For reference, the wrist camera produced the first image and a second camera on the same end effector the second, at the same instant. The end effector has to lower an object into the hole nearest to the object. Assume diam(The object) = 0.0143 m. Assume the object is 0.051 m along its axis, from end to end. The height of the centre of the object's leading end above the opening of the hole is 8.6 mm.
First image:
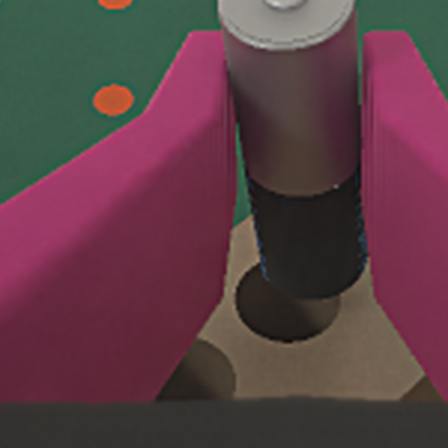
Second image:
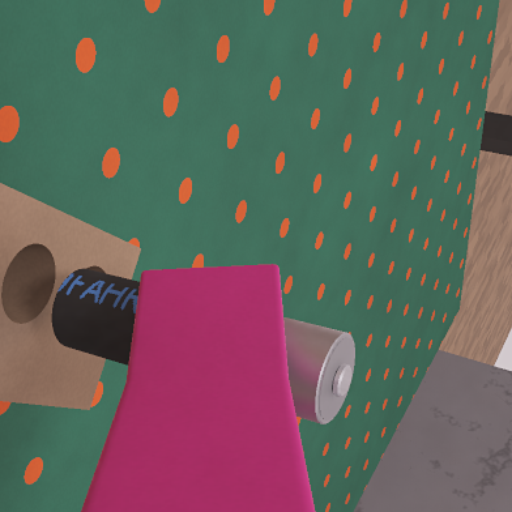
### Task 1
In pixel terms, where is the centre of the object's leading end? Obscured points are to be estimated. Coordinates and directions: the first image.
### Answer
[313, 257]
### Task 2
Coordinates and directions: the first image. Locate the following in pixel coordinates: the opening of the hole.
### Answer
[287, 298]
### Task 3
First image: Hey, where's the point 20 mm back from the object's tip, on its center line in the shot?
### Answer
[304, 170]
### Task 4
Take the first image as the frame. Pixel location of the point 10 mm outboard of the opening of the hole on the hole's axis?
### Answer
[287, 260]
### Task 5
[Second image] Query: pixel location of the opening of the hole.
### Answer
[29, 284]
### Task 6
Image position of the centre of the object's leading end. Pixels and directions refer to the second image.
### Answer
[76, 307]
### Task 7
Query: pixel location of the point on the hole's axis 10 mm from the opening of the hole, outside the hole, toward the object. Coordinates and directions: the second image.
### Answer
[74, 298]
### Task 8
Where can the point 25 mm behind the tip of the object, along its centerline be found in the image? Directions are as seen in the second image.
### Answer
[196, 340]
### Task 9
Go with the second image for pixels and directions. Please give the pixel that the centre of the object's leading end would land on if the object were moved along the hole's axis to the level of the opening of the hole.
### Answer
[38, 295]
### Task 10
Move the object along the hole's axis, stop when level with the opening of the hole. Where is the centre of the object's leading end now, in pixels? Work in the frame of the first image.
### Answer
[313, 289]
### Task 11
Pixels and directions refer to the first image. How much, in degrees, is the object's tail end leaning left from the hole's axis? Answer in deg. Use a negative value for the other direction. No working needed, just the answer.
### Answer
4
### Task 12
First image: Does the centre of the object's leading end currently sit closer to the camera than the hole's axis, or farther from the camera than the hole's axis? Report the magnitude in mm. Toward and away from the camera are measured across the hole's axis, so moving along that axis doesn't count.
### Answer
1.5 mm farther
